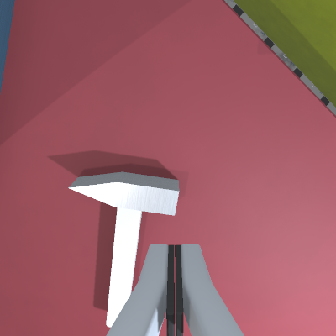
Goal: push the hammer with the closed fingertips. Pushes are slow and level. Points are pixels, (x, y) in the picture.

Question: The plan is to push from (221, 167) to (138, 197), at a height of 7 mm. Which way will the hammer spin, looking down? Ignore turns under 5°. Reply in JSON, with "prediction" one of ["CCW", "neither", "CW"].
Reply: {"prediction": "neither"}
